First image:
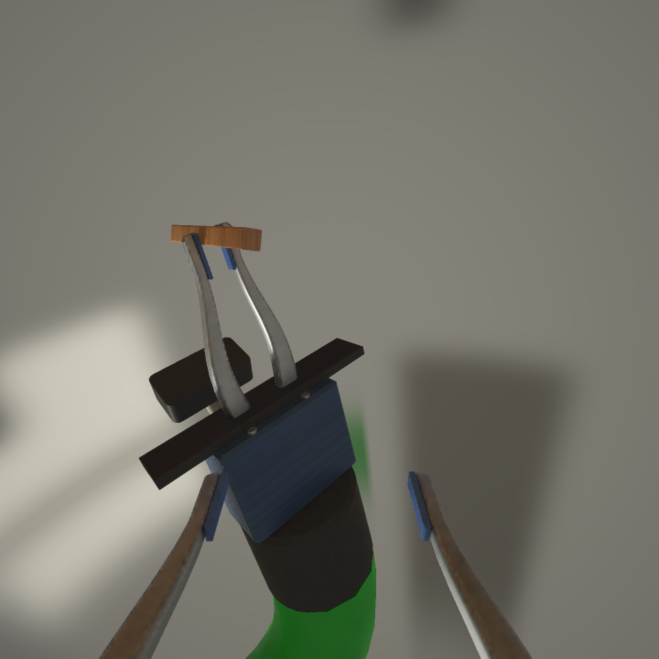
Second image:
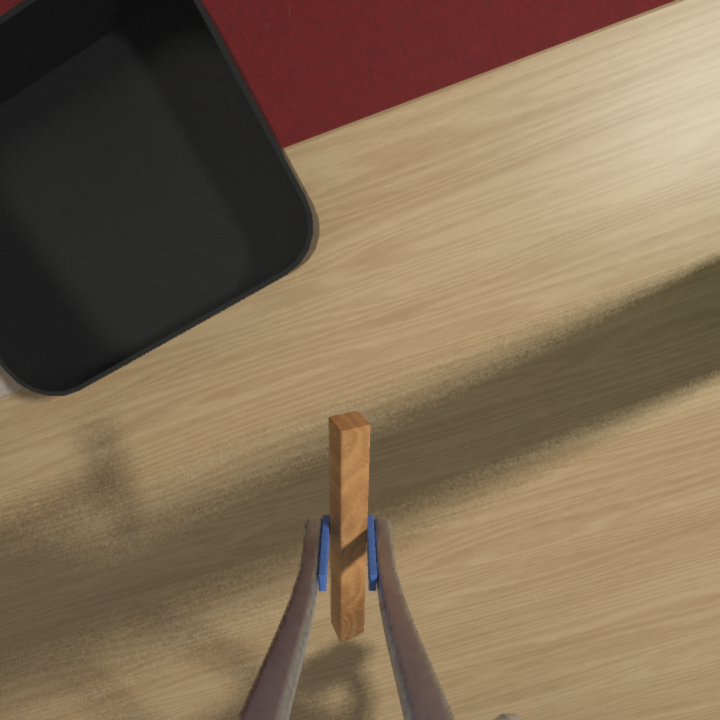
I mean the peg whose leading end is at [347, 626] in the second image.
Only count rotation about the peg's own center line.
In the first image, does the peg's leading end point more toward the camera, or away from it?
Toward
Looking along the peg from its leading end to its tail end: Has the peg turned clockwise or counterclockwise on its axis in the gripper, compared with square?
Clockwise
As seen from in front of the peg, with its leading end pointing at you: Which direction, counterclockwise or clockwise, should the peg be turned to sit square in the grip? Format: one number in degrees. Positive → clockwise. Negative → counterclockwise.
-25
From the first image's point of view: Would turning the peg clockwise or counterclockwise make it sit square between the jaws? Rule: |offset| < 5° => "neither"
Counterclockwise
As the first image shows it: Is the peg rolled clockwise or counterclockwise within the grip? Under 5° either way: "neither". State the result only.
Clockwise
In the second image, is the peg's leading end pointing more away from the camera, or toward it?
Away
